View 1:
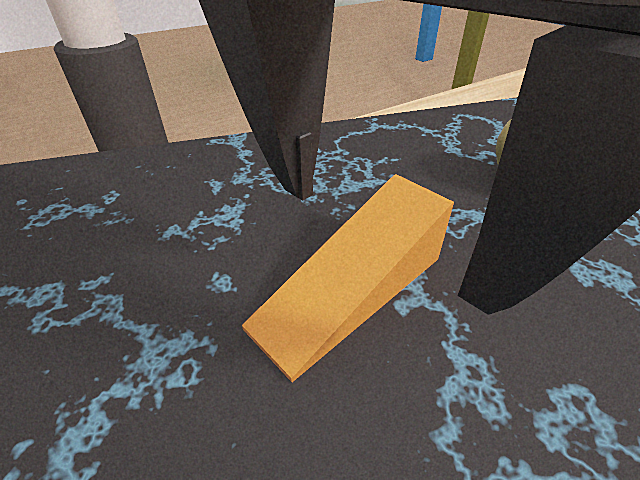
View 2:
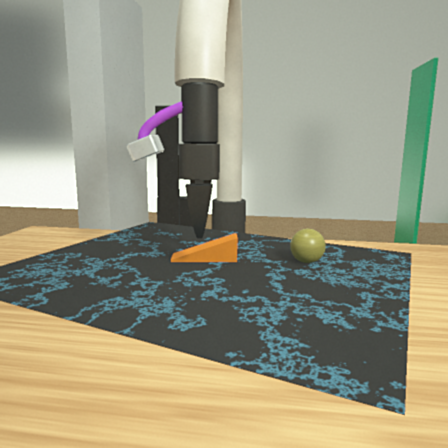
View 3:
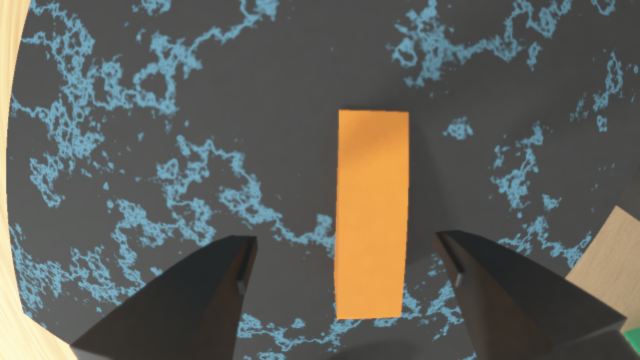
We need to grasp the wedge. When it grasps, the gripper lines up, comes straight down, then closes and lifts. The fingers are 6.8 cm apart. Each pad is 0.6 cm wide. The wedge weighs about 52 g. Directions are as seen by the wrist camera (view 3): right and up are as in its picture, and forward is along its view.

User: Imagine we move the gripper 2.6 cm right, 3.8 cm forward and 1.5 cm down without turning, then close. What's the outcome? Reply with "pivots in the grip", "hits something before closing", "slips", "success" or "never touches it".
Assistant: success

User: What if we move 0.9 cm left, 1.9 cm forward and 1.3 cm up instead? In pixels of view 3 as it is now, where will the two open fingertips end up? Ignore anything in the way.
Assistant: (246, 203) and (400, 200)

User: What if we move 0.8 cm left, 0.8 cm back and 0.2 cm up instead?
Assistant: (232, 240) and (420, 237)

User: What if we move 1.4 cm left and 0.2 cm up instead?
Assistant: (221, 236) and (398, 234)

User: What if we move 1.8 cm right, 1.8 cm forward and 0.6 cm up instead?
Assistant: (306, 221) and (455, 217)

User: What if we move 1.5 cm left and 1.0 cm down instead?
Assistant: (220, 264) and (394, 263)

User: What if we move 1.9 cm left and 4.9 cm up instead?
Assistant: (211, 115) and (387, 111)

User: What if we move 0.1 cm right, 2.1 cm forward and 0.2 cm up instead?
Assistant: (269, 229) and (420, 225)

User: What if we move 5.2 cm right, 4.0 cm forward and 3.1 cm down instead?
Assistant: (374, 284) and (489, 274)
